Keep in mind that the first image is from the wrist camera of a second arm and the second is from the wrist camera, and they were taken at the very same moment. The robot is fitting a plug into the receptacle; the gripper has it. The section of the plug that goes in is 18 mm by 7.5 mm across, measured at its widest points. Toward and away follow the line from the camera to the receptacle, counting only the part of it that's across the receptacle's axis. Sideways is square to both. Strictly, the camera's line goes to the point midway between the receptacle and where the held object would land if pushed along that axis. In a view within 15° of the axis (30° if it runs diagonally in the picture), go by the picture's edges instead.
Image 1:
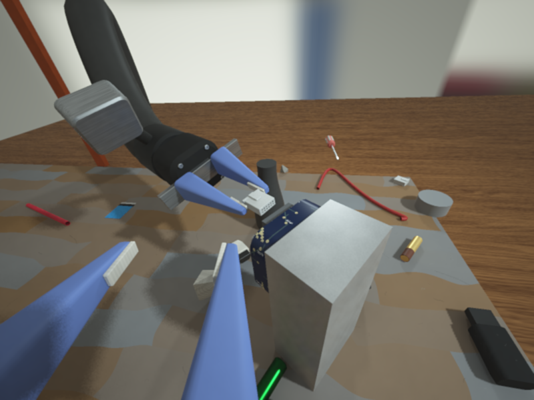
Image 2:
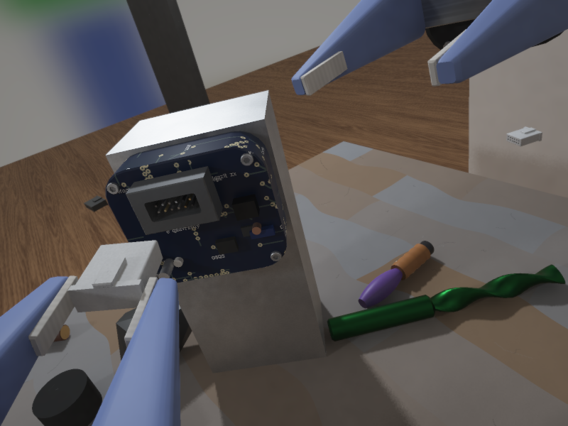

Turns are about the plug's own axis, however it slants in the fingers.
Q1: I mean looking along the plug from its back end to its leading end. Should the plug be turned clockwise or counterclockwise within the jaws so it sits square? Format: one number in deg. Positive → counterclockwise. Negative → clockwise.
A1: -7
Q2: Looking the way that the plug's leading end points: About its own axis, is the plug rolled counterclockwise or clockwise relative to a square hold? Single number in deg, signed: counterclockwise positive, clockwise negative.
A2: 7
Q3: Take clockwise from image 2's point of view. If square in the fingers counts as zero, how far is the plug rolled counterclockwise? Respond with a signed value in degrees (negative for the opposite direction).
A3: 7
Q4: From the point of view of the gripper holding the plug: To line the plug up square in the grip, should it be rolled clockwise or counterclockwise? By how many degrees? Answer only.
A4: 7 degrees clockwise
